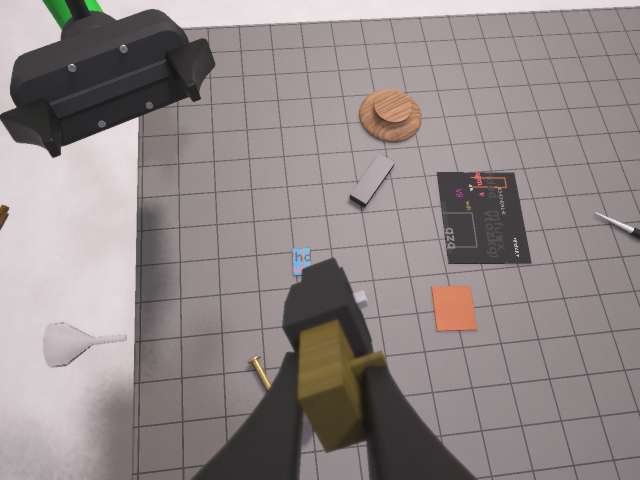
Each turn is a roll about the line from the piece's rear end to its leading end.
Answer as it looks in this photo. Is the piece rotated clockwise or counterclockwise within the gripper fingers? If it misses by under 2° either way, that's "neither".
Counterclockwise
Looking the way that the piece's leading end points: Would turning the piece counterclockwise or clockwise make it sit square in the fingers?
Clockwise
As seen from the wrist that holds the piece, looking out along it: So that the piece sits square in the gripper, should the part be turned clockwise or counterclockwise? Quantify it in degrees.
22° clockwise
